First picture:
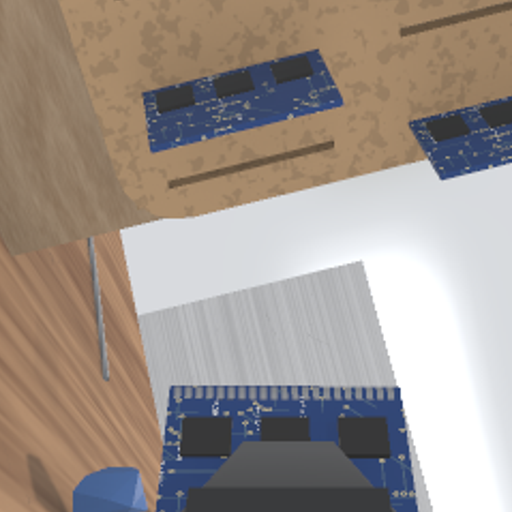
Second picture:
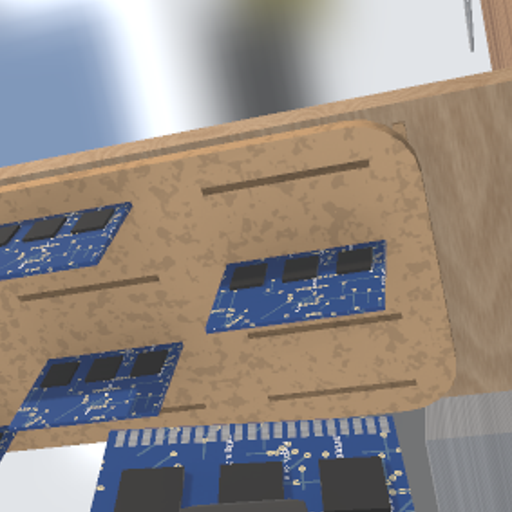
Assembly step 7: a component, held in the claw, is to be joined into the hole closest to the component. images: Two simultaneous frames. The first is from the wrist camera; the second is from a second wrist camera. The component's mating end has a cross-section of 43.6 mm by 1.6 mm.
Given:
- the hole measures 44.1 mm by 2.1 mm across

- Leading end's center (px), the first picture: (285, 388)
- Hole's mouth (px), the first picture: (251, 164)
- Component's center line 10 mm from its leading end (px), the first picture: (285, 423)
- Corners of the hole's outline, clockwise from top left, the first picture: (167, 181), (333, 140), (334, 148), (169, 189)
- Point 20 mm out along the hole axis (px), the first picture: (261, 201)
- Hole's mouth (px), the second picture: (283, 178)
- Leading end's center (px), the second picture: (250, 426)
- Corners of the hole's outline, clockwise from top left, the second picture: (200, 188), (368, 159), (369, 166), (203, 195)
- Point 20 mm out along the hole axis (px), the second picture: (273, 214)
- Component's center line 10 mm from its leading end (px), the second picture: (250, 472)
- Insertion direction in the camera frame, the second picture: [0.14, -0.47, 0.87]
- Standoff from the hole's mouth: 92.4 mm
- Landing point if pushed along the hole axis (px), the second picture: (304, 173)
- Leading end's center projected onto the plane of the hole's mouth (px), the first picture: (230, 170)
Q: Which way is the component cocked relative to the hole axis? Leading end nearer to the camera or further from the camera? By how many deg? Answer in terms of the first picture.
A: 0 deg
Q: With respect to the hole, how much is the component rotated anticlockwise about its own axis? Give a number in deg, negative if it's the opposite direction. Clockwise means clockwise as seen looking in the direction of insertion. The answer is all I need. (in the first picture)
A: -11
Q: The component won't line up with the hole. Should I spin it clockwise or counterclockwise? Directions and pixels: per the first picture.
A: Spin it 11° counterclockwise.
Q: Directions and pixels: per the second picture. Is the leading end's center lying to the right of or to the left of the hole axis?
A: Right
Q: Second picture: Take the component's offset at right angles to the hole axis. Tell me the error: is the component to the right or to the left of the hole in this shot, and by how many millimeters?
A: To the right, 5.0 millimeters
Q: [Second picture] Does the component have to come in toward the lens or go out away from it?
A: out
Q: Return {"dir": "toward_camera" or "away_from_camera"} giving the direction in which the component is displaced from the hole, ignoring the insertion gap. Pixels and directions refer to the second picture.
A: {"dir": "toward_camera"}
